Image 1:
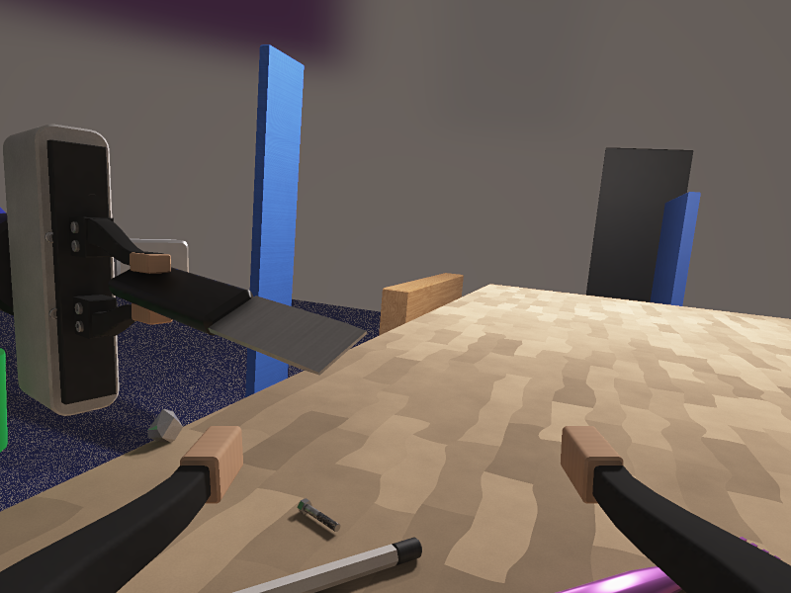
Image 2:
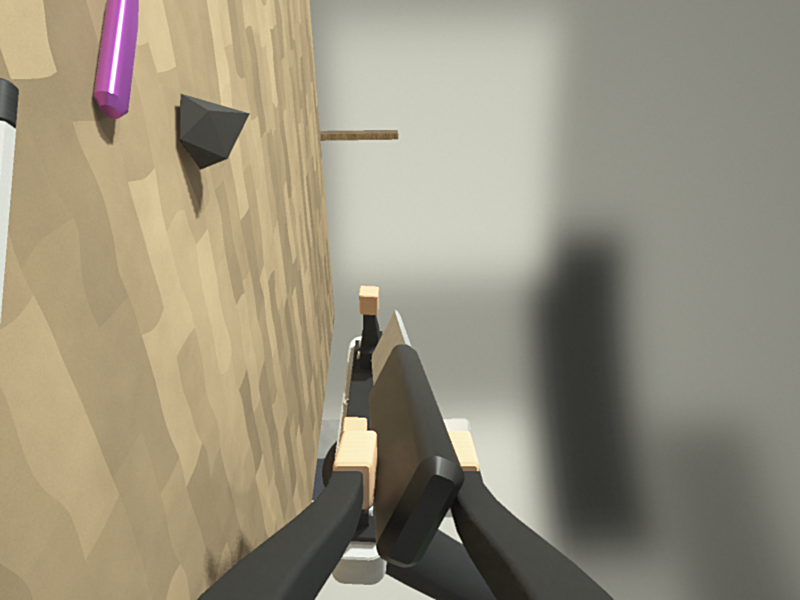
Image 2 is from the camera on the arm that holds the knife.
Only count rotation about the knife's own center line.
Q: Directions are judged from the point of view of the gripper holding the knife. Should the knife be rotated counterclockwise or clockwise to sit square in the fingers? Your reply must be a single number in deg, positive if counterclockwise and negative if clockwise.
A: 27
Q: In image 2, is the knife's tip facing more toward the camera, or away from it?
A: Away
